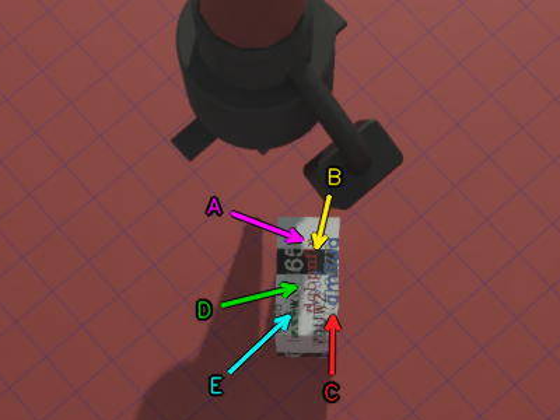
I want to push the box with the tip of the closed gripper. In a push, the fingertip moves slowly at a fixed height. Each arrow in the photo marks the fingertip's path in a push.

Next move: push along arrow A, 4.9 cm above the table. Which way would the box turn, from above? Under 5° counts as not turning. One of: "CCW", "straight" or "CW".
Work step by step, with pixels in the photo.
The push goes from (232, 213) to (300, 239).
In the photo, it goes mostly right.
The center of mass is at (307, 289).
The push's line passes above the center of mass.
Pushing right, above the center of mass, turns it clockwise.
Answer: CW
